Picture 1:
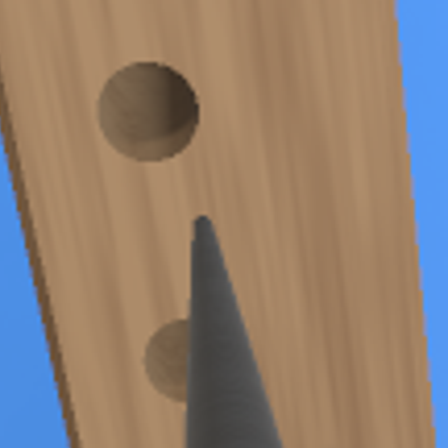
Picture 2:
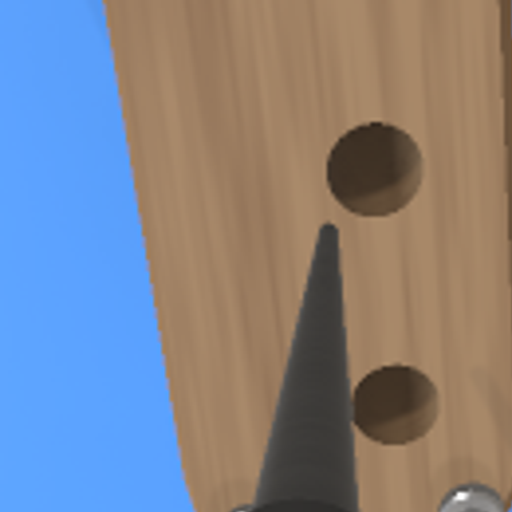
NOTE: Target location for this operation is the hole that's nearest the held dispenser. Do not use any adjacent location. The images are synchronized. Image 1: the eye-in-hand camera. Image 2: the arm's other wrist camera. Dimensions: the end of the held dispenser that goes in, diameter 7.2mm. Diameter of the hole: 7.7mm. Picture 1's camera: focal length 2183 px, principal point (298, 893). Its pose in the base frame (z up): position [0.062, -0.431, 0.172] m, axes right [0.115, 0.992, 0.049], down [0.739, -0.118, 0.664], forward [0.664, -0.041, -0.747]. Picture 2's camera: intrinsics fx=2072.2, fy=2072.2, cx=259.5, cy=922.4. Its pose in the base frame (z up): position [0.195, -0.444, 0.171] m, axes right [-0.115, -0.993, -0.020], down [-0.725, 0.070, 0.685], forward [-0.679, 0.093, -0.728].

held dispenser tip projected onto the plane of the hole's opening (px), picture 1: (199, 137)

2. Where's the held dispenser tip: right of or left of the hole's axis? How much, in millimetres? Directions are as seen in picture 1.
right, 3.8 mm

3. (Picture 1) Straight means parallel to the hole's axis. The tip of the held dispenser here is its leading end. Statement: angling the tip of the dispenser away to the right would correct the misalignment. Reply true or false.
true

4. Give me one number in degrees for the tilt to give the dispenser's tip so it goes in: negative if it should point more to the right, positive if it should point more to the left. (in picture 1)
-2°
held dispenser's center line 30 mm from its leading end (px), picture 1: (230, 433)
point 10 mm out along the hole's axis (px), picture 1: (147, 168)
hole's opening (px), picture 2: (375, 170)
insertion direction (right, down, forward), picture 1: [-0.05, -0.66, 0.75]

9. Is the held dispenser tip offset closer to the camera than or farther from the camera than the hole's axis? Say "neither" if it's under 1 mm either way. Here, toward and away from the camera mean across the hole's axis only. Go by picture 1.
farther

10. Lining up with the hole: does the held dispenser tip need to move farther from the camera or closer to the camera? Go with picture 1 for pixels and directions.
closer
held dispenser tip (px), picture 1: (202, 225)
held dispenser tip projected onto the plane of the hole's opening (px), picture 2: (327, 145)
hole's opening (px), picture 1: (148, 113)
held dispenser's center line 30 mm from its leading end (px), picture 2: (310, 452)
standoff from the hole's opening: 15.3 mm

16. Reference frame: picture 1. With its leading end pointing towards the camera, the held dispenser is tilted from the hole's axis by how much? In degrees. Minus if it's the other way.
-1
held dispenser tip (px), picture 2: (328, 232)

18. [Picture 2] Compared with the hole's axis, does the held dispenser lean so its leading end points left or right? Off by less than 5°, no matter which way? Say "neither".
neither

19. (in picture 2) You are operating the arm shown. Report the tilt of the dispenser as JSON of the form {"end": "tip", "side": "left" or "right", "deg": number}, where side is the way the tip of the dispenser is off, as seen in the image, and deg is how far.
{"end": "tip", "side": "right", "deg": 2}

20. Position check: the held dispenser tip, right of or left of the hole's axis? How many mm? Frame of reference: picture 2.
left, 3.7 mm

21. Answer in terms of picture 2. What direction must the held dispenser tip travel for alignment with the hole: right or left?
right
